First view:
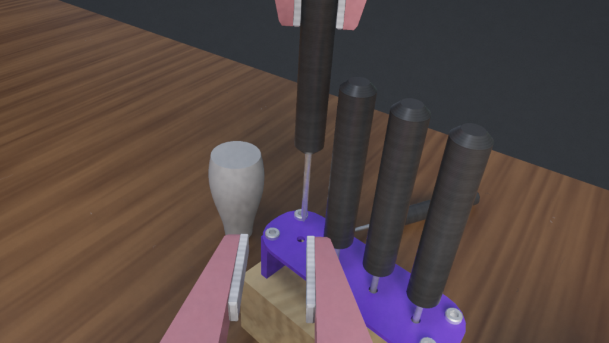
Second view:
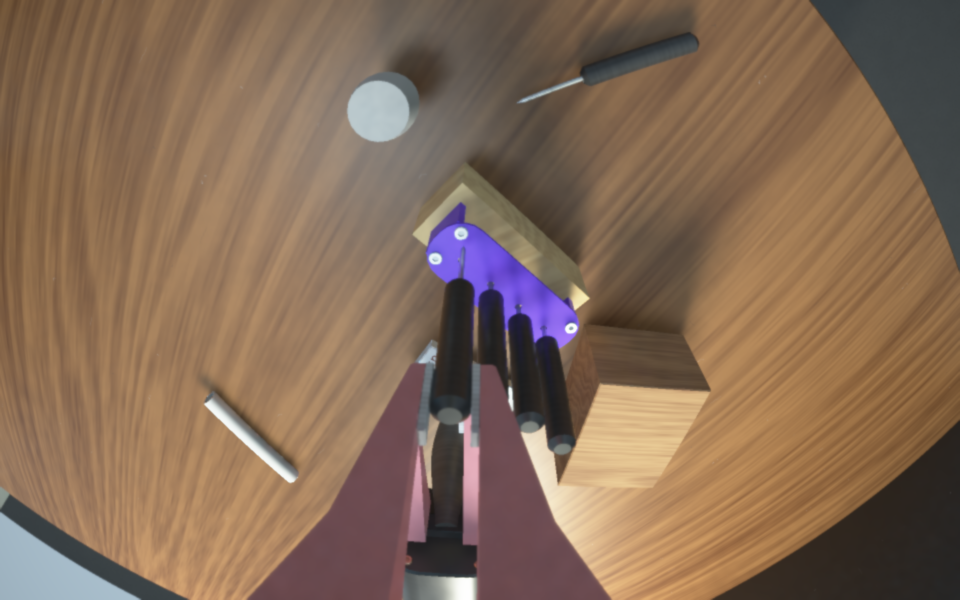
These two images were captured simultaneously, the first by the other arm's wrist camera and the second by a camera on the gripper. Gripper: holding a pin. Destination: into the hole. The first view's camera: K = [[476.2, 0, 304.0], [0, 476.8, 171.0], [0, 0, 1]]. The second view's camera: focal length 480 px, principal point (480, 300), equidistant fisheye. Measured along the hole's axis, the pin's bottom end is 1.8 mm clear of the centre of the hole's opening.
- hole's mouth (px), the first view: (300, 239)
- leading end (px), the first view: (303, 221)
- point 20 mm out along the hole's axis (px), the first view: (304, 193)
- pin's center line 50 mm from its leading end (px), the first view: (313, 90)
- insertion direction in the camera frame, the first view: [-0.05, 0.81, 0.59]
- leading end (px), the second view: (463, 245)
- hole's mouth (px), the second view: (461, 260)
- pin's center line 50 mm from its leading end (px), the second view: (456, 325)
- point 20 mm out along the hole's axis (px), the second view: (459, 288)
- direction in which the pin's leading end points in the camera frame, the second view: [0.01, -0.53, 0.85]
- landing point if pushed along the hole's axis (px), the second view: (463, 243)
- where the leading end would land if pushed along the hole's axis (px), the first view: (303, 225)
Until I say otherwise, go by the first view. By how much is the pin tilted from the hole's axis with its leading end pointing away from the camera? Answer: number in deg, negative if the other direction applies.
-0.6
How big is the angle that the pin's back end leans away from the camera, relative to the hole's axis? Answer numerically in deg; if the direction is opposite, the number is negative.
0.6
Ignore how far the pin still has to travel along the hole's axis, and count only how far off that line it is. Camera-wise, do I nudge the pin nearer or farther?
nearer
